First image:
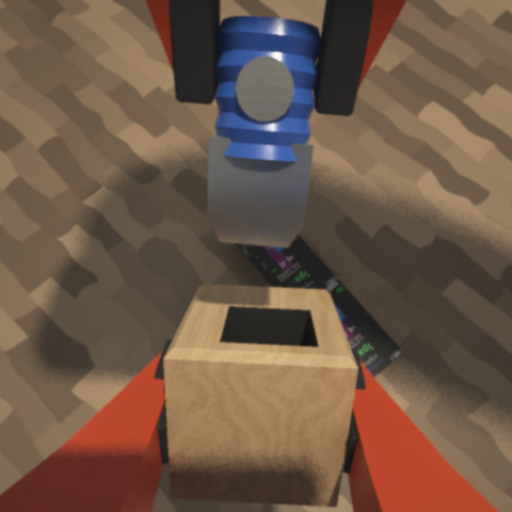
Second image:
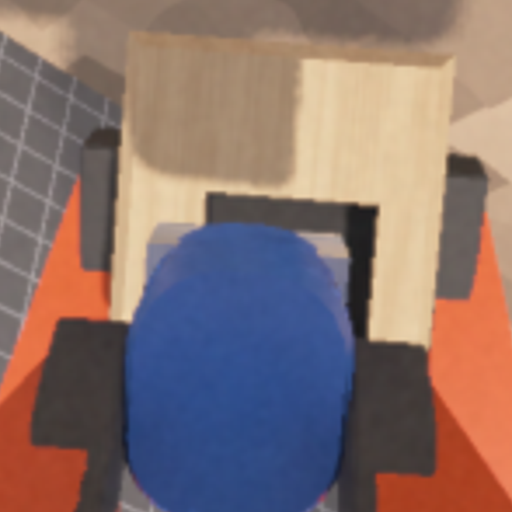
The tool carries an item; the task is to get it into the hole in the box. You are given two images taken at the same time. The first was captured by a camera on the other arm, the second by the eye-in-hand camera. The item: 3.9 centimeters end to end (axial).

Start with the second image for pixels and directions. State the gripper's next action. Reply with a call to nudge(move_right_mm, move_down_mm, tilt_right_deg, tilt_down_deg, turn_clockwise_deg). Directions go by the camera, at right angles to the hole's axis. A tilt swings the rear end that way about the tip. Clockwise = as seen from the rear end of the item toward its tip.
nudge(4.2, 0.6, -2, -2, 0)
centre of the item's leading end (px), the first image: (255,236)
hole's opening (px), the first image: (269,324)
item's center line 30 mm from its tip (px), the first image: (266,84)
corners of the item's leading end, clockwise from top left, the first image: (226,227), (285,232), (287,247), (220,242)
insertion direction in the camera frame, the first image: [-0.04, 0.92, 0.39]
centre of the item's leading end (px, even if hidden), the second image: (243,307)
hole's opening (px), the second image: (285,283)
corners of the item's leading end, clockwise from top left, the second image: (183,239), (313,249), (302,375), (175,365)
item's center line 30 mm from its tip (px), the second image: (238,375)
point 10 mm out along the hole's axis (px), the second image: (283,296)
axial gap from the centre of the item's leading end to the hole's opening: 21.2 mm
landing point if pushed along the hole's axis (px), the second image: (251,278)
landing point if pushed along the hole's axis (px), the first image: (251,323)

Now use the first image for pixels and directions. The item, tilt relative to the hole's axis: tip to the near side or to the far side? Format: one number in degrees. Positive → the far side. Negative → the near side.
+1
